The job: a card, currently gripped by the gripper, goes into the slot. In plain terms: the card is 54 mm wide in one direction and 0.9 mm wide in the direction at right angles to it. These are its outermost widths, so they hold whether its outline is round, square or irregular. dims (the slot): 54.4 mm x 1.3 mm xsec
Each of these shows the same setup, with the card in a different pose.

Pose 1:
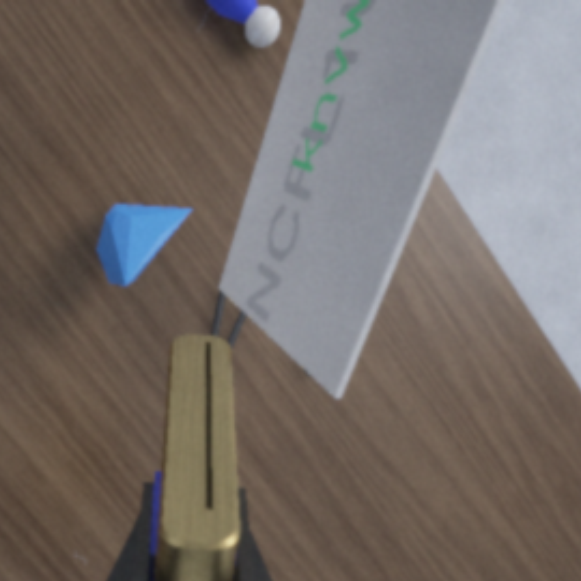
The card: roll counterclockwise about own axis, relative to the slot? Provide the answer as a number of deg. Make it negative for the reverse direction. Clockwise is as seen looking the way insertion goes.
+15

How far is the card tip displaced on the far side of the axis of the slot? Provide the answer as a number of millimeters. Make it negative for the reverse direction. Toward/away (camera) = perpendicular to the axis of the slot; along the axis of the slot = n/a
-1.6

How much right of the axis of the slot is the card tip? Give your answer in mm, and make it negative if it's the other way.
+9.0

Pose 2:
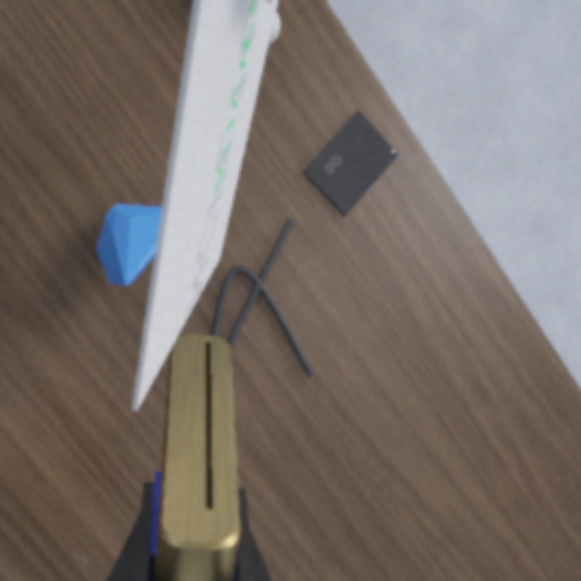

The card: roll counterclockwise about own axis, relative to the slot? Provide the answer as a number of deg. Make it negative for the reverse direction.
-15

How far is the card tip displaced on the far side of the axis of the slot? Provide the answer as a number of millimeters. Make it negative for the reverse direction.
+13.4

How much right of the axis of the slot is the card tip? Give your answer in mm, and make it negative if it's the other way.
-6.9

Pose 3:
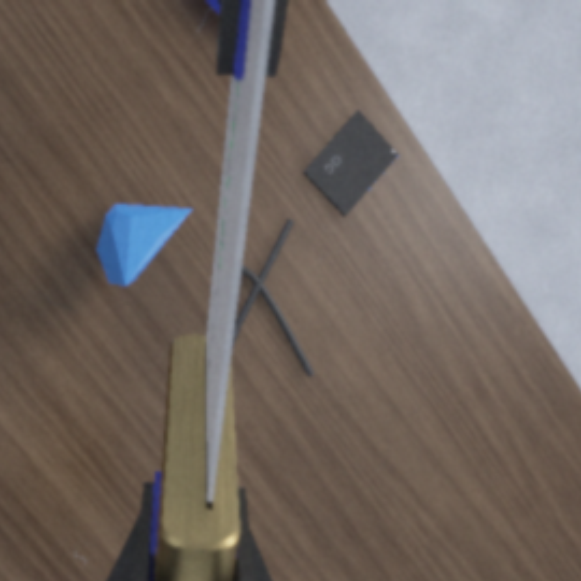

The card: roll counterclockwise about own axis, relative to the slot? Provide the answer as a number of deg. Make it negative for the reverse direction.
0

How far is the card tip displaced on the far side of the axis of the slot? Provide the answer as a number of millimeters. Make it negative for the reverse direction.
-0.1

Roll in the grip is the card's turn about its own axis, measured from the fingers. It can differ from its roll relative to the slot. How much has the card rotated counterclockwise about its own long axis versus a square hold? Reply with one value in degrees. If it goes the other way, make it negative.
0

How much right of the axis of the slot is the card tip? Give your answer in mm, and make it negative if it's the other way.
0.0

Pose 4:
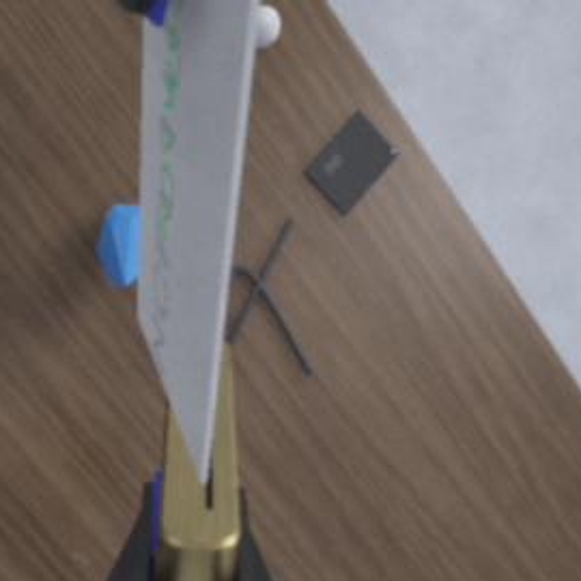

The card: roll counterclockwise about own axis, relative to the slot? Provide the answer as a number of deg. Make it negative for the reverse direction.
+14

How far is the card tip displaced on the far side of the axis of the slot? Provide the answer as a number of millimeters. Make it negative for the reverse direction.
-4.1

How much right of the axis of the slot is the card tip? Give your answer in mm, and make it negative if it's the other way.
-8.2

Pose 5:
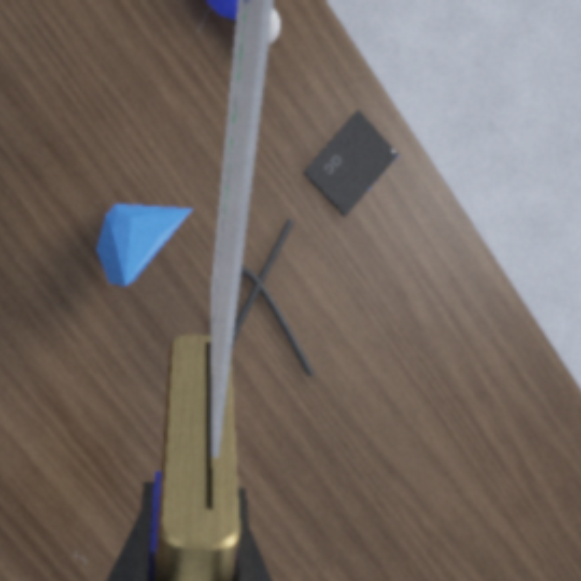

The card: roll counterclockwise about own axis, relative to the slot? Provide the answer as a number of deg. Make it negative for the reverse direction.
0

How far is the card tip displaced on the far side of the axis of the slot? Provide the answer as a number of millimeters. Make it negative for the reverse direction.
0.0

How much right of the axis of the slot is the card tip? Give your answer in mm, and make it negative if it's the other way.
0.0

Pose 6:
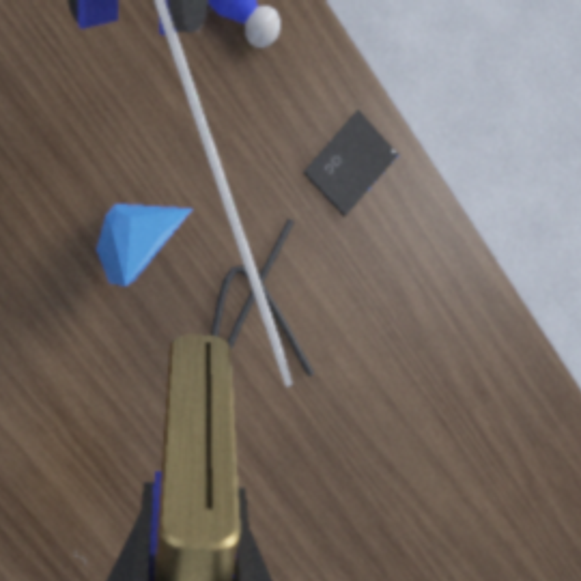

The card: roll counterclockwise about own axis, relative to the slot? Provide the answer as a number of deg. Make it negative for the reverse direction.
0

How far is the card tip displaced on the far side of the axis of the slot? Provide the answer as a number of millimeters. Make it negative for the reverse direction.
+4.4

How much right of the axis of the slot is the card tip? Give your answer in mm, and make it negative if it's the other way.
+12.0

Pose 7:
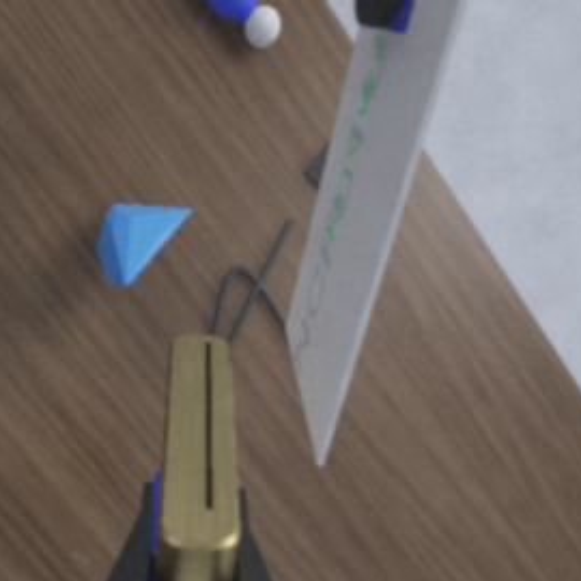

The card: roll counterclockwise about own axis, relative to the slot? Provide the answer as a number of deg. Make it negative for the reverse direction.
0

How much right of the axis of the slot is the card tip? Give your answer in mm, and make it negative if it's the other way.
+16.5

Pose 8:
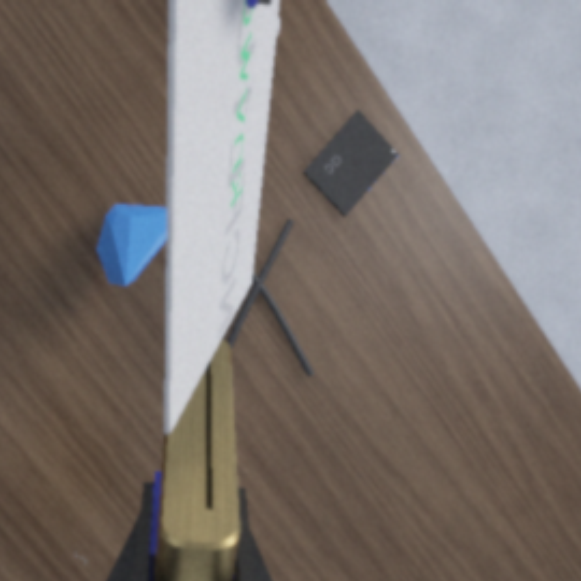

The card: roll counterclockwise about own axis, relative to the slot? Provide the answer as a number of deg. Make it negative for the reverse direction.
-17

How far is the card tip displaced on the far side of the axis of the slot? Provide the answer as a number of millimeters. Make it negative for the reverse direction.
+7.8
